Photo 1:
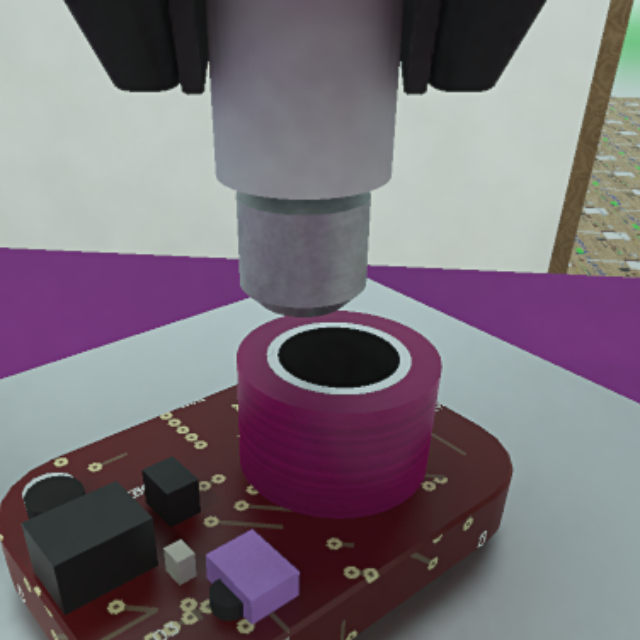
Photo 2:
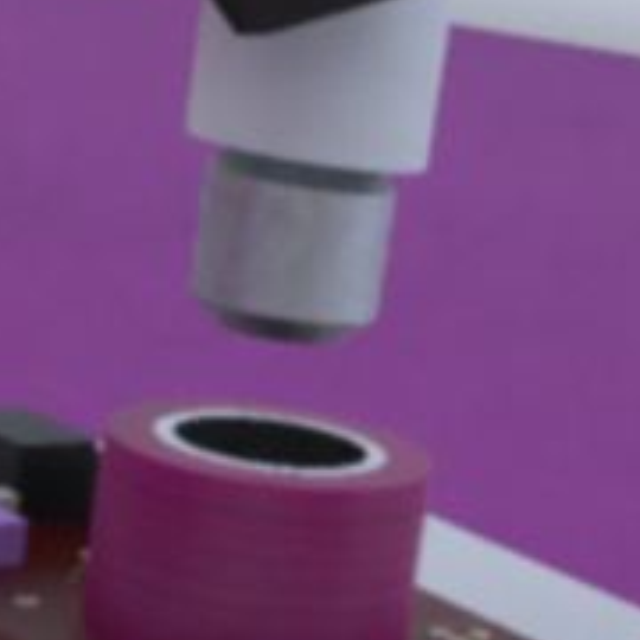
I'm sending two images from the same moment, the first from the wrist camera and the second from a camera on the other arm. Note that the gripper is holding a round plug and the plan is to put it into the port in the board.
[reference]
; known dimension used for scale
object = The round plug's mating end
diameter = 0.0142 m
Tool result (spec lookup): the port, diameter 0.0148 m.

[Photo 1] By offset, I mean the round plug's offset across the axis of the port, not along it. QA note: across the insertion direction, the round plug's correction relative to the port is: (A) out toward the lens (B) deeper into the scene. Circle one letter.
B
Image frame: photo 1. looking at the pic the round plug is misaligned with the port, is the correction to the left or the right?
to the right
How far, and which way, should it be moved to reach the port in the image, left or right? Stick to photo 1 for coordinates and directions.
4.5 mm right
